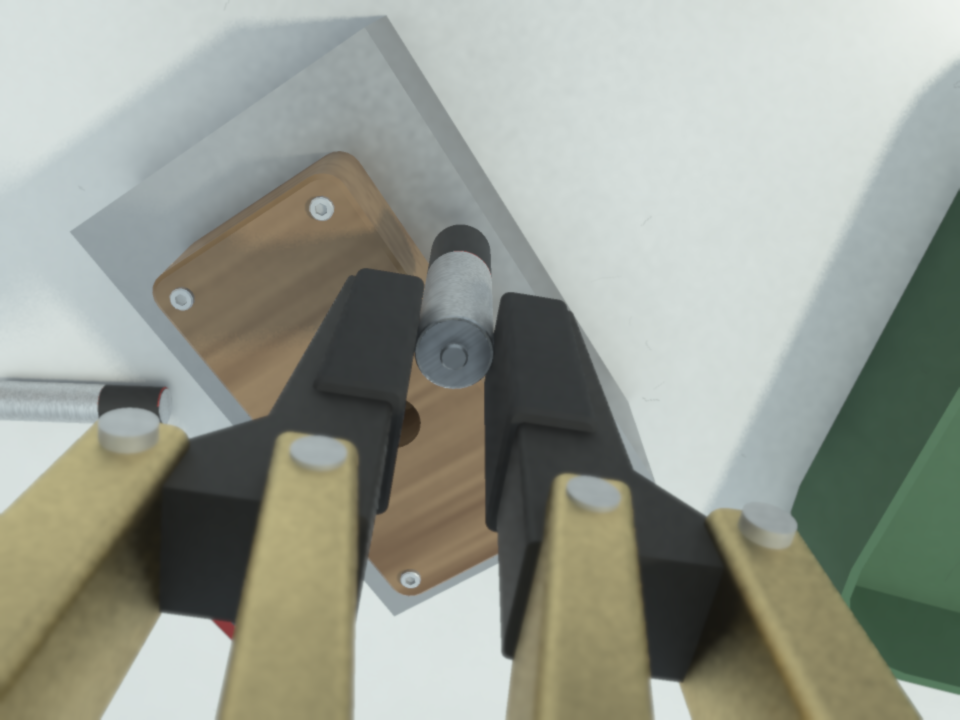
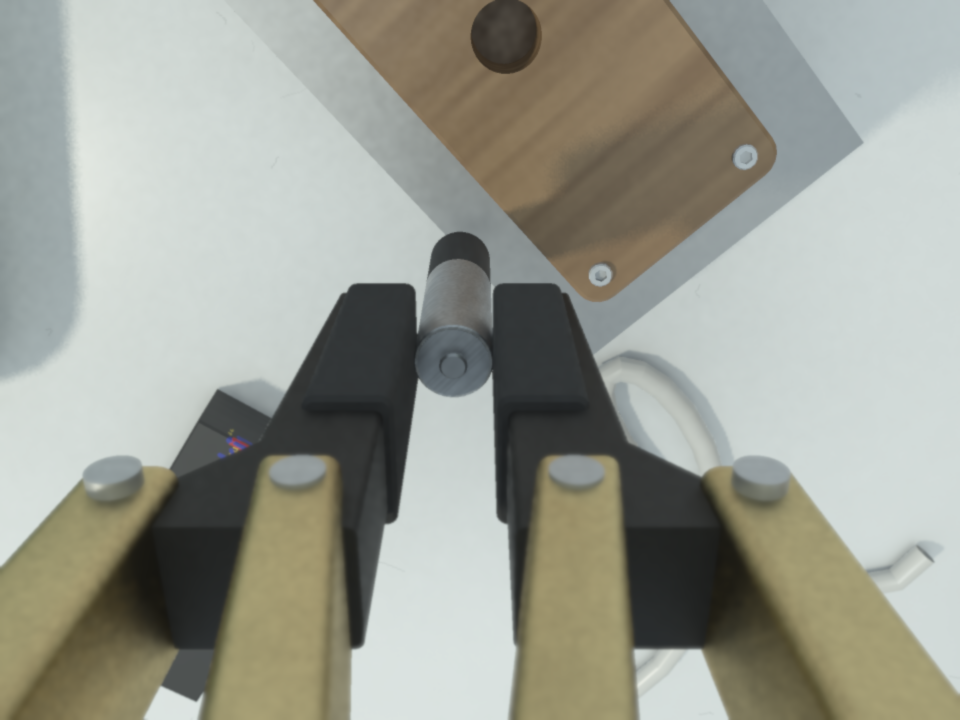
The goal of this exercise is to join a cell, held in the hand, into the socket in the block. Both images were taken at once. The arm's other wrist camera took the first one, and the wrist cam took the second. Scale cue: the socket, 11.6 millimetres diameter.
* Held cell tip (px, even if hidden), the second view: x=460, y=259
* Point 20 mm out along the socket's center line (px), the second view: x=510, y=47
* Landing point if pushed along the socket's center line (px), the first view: x=461, y=249
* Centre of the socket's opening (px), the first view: x=391, y=422
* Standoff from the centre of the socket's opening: 2 mm

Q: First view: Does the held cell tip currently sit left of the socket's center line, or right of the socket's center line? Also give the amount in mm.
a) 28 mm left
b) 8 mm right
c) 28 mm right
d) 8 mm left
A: b

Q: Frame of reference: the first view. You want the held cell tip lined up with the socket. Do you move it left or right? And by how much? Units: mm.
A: 8 mm left

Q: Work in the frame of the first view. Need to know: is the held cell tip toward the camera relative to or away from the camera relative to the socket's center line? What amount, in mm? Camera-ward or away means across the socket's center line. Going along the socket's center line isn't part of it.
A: 37 mm toward

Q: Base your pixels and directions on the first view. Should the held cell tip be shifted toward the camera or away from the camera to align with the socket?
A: Away
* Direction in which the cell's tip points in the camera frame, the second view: [0.00, -0.41, 0.91]
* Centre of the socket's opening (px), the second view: x=506, y=36
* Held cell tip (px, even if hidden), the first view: x=460, y=252
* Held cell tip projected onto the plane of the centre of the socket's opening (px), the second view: x=460, y=256
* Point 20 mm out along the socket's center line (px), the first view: x=380, y=477

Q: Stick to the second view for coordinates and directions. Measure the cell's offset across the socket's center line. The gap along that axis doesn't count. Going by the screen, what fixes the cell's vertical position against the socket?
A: Bring it higher

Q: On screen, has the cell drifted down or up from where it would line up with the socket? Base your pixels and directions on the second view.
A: Down
